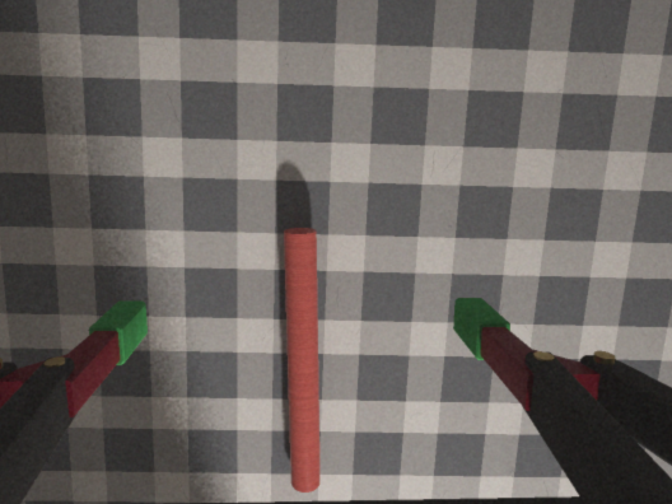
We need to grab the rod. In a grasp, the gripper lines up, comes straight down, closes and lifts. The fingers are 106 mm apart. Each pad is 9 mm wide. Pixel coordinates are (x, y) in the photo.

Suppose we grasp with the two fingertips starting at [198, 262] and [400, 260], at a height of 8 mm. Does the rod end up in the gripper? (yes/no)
yes
